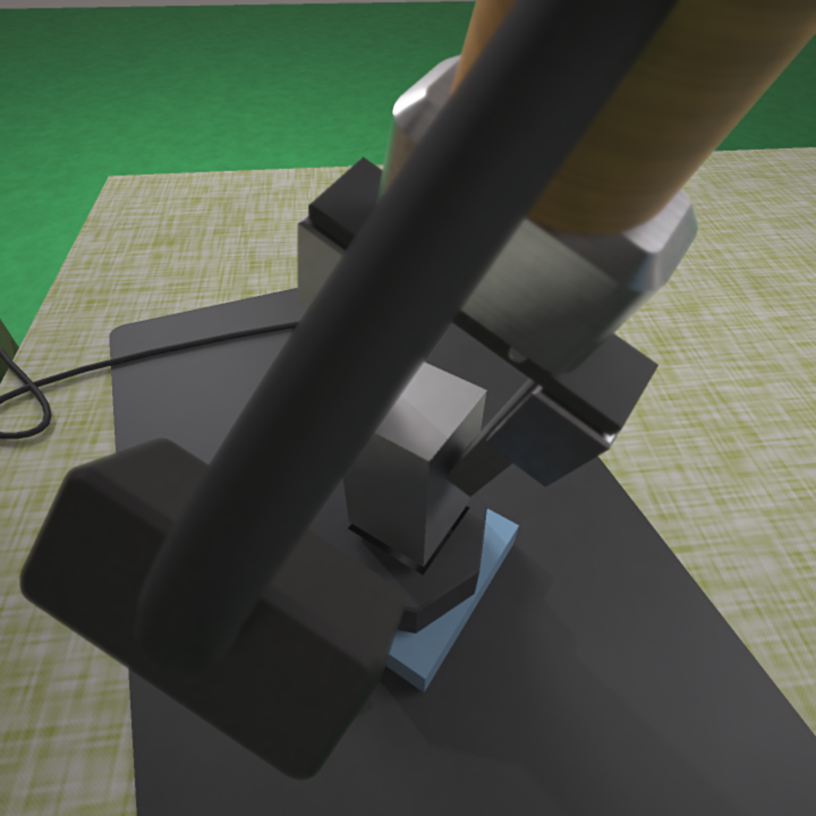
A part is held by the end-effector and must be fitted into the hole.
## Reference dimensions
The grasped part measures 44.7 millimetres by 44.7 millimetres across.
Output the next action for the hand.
It's lined up and straight, so push it straight in.
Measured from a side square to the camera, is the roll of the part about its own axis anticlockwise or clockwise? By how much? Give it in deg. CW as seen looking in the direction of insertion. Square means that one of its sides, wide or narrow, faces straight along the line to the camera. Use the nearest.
33° clockwise
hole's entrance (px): (409, 517)
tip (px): (410, 511)
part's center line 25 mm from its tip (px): (410, 482)
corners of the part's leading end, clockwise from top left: (398, 462), (469, 501), (423, 567), (348, 521)
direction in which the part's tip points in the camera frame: [-0.01, 0.68, 0.73]
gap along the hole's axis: 6.5 mm
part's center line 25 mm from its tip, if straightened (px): (410, 482)
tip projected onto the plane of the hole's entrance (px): (409, 518)
